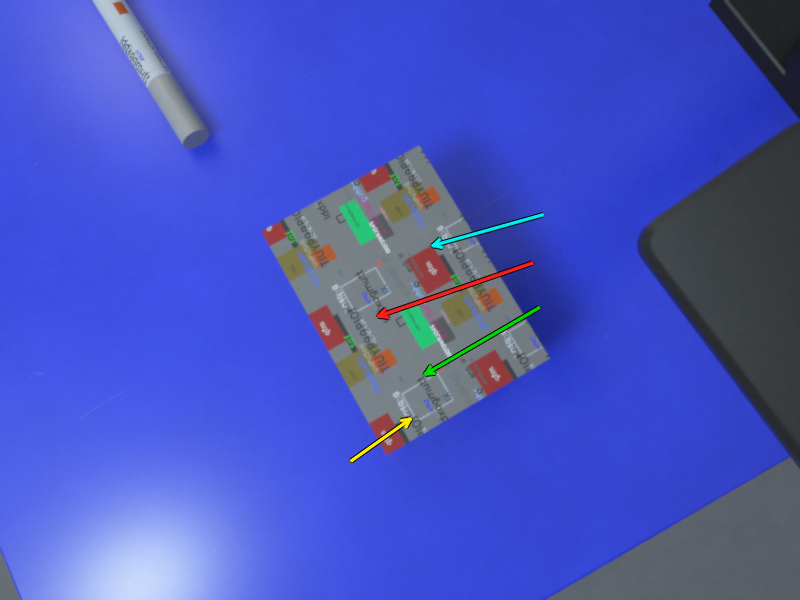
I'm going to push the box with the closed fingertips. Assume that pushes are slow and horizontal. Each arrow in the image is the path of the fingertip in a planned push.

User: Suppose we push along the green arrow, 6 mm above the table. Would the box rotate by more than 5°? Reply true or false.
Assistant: true
